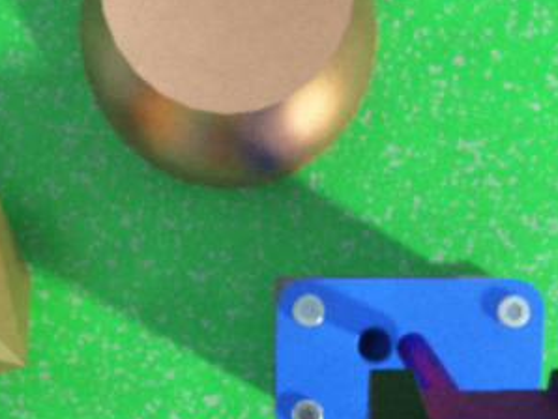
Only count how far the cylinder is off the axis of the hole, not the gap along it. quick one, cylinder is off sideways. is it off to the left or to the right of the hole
to the right
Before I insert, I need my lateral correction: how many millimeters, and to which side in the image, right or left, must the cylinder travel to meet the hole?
6.2 mm, left
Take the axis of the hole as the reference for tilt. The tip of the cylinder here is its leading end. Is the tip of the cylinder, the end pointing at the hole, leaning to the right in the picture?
No
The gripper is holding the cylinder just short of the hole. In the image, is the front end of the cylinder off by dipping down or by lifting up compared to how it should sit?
up
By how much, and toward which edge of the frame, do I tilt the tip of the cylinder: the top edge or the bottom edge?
13° toward the bottom edge
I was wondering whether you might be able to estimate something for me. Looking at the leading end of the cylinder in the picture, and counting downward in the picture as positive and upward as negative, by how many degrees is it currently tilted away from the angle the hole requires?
-13°
